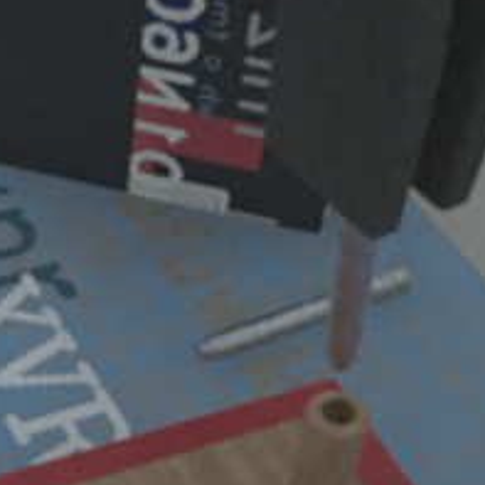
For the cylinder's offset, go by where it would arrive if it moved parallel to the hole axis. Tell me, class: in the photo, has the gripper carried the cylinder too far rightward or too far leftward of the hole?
It has carried it too far leftward.

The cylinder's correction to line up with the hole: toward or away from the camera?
Toward

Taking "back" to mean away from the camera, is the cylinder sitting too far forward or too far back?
too far back

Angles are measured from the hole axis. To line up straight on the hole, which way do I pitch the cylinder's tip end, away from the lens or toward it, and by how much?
Toward the lens, 4°

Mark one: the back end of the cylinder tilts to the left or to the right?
left
